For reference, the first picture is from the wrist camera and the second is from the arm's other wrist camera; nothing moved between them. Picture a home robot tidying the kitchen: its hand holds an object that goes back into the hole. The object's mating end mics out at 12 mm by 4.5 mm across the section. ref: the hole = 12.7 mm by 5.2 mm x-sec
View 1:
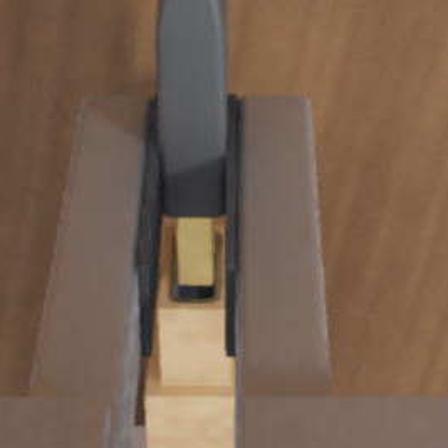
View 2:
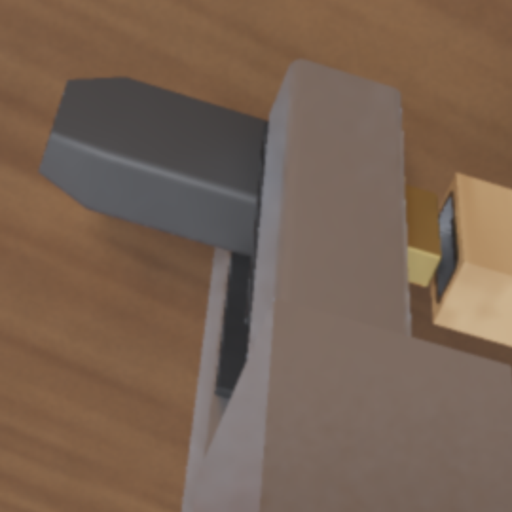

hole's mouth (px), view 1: (196, 265)
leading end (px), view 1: (197, 255)
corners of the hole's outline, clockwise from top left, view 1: (178, 234), (217, 234), (215, 299), (174, 299)
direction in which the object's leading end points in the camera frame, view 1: [0.00, 0.88, 0.47]
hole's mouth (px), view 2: (445, 245)
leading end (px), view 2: (433, 239)
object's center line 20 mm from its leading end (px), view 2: (264, 188)
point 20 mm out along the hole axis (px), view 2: (276, 195)
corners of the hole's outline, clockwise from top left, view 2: (451, 194), (456, 264), (439, 299), (434, 229)
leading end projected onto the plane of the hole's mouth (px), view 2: (445, 243)
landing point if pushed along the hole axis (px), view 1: (197, 264)

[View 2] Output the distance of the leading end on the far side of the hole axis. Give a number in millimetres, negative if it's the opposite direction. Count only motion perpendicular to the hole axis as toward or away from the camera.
0.2
